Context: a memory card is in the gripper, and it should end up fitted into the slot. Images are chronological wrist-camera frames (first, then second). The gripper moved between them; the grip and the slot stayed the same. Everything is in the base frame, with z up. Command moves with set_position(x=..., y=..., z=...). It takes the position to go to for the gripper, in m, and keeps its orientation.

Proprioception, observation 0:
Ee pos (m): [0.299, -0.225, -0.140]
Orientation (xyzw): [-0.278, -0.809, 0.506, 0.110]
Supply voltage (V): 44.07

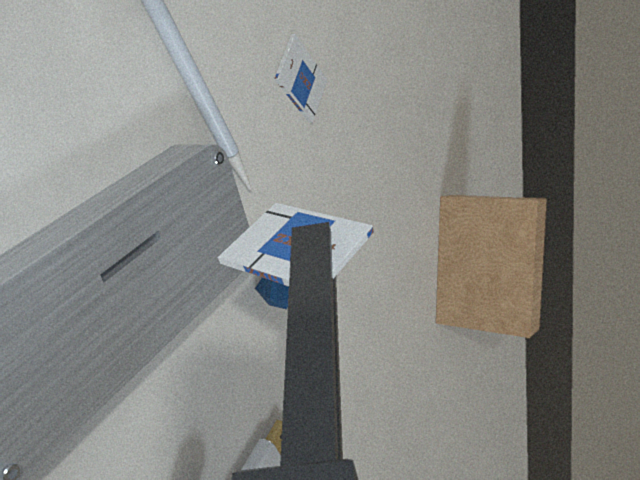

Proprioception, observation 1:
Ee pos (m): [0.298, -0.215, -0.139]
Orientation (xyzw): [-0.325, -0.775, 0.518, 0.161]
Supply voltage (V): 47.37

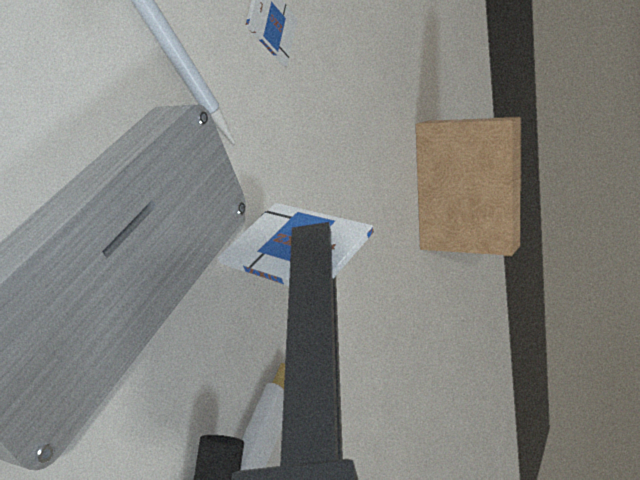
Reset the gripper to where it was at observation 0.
set_position(x=0.299, y=-0.225, z=-0.140)
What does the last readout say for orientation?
[-0.325, -0.775, 0.518, 0.161]
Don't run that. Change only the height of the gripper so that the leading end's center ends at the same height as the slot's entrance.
set_position(x=0.298, y=-0.215, z=-0.181)
